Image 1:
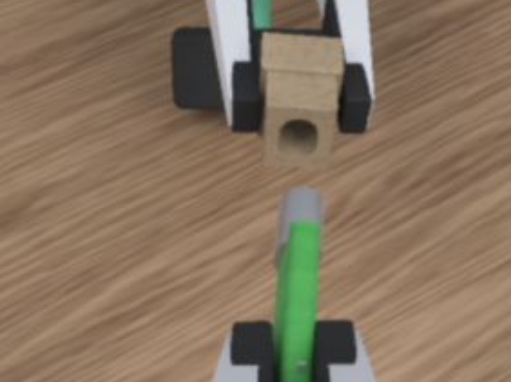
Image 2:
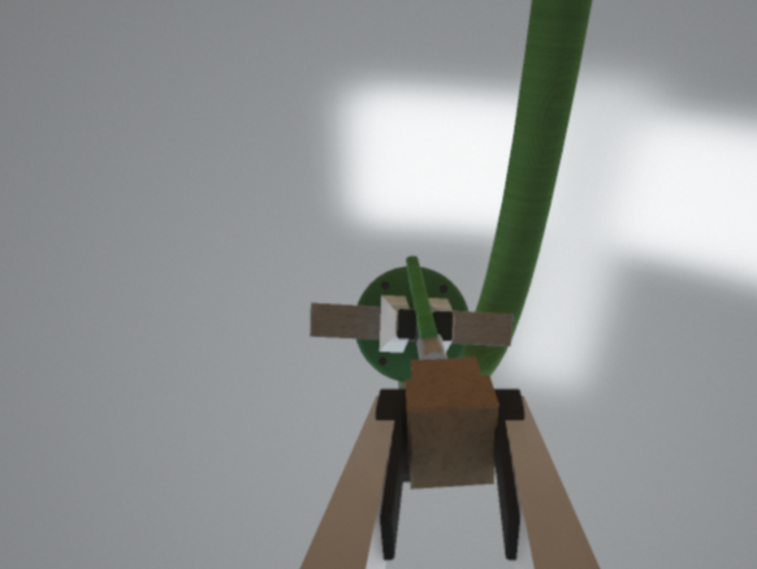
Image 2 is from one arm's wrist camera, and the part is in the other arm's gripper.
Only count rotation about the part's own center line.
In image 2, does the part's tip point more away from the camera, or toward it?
toward
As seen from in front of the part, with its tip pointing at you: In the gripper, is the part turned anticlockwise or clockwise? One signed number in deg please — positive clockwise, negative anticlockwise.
-12
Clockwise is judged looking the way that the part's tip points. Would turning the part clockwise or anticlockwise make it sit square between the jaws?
anticlockwise
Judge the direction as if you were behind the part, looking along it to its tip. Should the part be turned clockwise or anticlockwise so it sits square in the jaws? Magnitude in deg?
anticlockwise, 12°
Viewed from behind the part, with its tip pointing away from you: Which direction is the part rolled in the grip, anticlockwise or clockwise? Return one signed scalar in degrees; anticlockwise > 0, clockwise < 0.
-12
